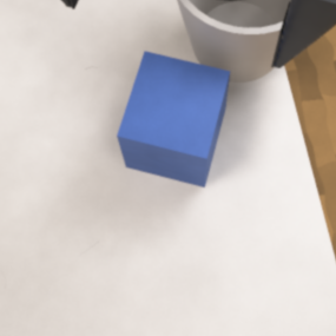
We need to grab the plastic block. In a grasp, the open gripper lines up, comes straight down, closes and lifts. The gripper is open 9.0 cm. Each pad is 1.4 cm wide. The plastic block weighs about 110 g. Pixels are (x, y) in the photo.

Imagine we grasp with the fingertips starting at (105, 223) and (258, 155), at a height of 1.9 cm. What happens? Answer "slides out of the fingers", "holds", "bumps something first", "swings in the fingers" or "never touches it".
slides out of the fingers
